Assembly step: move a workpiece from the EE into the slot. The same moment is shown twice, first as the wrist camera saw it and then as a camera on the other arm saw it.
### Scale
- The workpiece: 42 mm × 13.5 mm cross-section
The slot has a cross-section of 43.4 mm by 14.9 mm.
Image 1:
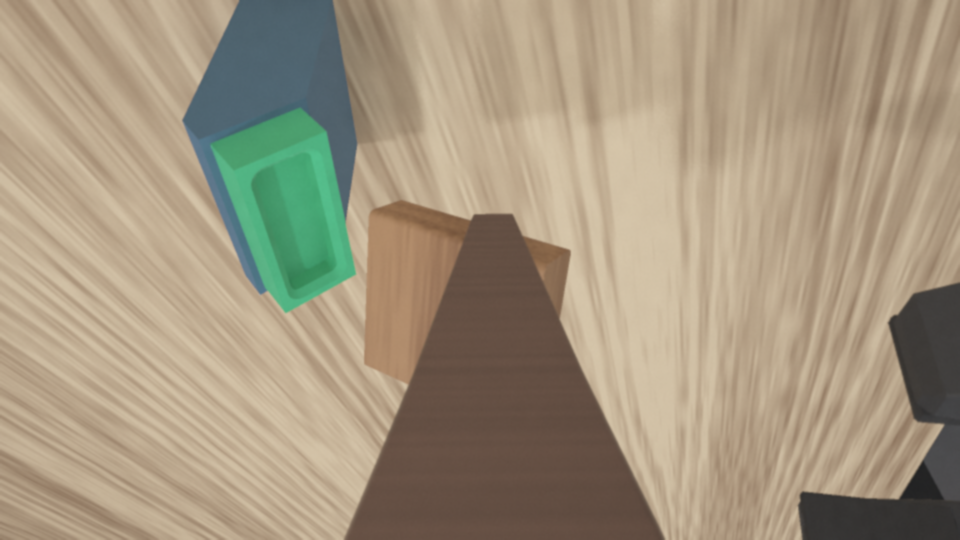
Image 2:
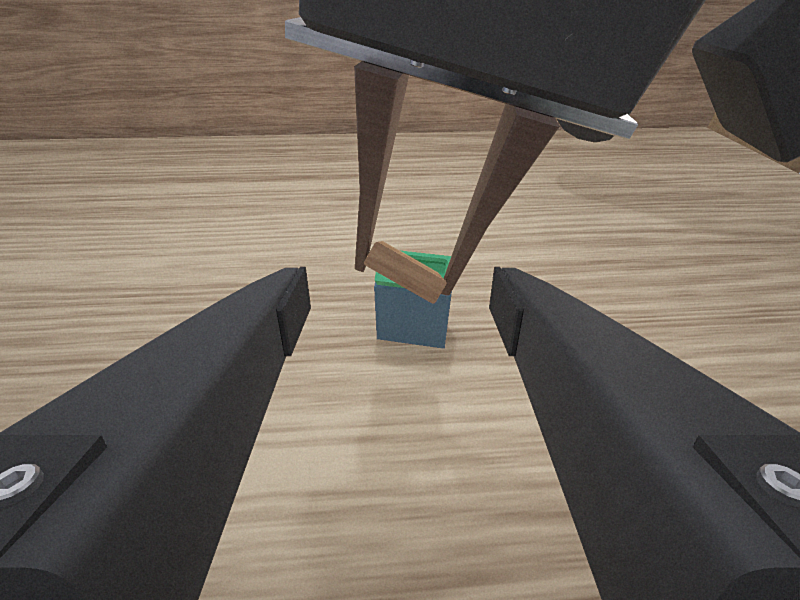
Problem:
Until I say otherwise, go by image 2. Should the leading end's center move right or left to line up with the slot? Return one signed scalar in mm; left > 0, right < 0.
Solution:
-5

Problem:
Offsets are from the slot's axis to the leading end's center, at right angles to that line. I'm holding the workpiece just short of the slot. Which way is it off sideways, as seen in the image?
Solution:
Left.

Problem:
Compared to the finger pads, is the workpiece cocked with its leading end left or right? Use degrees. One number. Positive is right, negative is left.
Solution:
0

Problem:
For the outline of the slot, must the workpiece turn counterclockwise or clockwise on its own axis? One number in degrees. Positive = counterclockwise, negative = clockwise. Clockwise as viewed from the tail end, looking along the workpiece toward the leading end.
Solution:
22

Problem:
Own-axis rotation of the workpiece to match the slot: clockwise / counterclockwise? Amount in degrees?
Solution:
22 degrees counterclockwise

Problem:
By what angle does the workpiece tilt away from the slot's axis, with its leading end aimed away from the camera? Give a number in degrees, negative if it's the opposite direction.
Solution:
21

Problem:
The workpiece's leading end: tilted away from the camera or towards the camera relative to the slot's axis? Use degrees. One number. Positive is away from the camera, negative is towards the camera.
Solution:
21

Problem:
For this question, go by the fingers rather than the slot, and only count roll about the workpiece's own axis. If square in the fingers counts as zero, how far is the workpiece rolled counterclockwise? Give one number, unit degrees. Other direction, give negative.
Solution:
-14

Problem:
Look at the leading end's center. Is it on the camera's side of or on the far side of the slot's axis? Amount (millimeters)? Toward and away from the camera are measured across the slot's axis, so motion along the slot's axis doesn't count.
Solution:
5 mm to the camera's side

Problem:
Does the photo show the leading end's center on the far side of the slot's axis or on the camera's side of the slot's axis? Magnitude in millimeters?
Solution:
5 mm to the camera's side
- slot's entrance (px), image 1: [304, 230]
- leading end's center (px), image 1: [383, 284]
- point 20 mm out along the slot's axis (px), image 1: [343, 274]
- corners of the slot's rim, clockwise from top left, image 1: [257, 178], [313, 153], [341, 271], [296, 296]
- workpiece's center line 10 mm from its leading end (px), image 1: [416, 296]
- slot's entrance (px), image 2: [413, 268]
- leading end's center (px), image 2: [405, 266]
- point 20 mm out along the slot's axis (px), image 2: [411, 259]
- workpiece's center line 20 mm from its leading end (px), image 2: [405, 269]
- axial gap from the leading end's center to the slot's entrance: 27 mm
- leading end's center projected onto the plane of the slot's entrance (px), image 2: [408, 277]
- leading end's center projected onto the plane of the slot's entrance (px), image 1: [328, 225]
